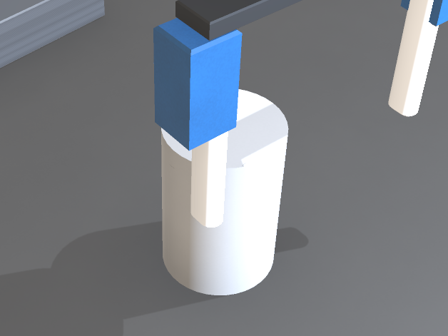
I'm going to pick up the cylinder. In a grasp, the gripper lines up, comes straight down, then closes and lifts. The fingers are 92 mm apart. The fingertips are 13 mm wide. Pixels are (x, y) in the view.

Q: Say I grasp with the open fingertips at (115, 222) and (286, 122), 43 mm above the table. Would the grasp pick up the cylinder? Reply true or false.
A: true
